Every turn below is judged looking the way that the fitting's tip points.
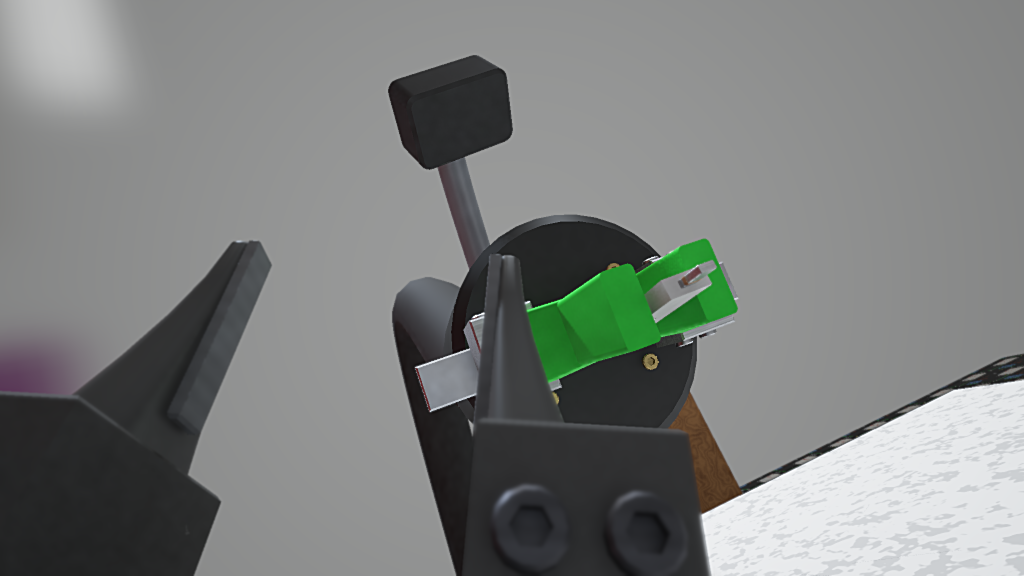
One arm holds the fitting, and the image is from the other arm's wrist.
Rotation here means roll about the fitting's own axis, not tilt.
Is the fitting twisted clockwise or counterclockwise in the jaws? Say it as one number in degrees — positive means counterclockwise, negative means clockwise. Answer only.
-2
